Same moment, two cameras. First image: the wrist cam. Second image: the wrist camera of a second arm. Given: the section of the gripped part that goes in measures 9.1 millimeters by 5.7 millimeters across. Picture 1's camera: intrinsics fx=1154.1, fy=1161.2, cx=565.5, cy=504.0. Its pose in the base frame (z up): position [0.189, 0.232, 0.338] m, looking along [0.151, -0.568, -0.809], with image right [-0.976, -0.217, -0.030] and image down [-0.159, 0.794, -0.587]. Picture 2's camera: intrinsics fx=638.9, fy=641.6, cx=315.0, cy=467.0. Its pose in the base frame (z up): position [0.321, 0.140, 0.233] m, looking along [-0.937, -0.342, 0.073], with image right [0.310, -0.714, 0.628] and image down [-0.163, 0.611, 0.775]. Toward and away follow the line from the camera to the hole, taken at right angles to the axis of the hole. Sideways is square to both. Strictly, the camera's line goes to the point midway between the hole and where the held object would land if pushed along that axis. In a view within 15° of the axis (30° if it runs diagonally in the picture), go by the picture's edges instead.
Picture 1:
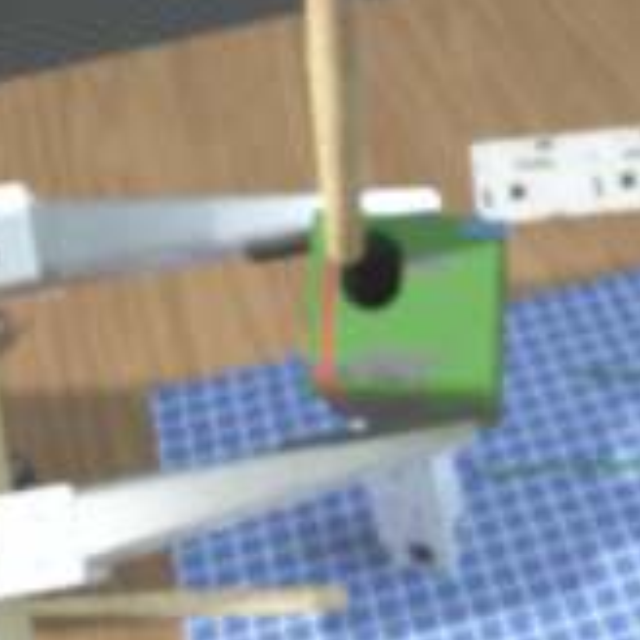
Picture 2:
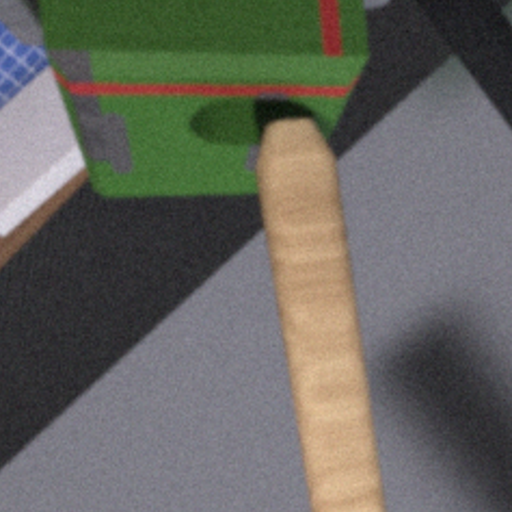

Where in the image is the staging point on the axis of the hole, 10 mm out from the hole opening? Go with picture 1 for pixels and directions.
(364, 254)
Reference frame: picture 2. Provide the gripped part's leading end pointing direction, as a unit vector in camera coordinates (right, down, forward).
[-0.16, -0.97, -0.19]
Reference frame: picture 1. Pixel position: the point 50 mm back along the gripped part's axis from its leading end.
(340, 106)
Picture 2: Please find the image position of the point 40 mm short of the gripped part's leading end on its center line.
(344, 484)
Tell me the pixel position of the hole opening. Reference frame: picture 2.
(252, 123)
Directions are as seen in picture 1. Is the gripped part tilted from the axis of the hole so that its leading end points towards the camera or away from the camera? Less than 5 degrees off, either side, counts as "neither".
neither
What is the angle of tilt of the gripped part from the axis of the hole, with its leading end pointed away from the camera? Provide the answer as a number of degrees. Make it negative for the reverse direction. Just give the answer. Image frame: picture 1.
-1
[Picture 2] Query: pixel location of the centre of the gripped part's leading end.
(289, 126)
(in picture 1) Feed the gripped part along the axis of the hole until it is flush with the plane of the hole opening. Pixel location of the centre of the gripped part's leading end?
(348, 249)
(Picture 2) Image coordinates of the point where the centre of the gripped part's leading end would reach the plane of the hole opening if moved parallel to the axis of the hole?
(287, 105)
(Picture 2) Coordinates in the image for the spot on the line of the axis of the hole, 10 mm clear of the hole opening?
(261, 214)
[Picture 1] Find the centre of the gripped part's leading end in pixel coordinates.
(347, 246)
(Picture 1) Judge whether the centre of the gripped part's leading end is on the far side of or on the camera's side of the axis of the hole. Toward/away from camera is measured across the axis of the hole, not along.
Far side
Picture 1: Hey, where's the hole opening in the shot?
(371, 270)
